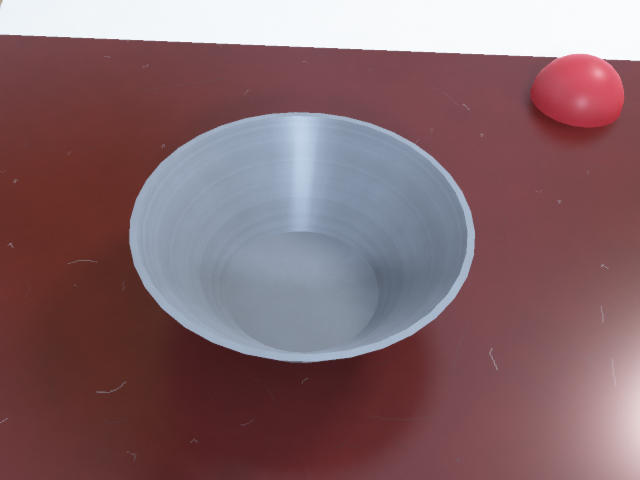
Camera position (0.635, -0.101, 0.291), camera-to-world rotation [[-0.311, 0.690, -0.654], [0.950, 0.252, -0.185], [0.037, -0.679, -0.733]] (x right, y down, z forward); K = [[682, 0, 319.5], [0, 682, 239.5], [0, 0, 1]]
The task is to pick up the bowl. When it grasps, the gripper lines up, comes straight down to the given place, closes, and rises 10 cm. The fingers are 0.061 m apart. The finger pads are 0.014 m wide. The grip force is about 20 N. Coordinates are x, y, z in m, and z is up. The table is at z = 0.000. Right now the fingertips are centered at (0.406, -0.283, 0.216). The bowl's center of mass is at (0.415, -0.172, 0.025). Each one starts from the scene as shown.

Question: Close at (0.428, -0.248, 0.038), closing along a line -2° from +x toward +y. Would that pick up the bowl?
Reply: No

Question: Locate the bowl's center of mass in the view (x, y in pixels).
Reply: (302, 261)

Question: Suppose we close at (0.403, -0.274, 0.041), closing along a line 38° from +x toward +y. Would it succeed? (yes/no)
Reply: no
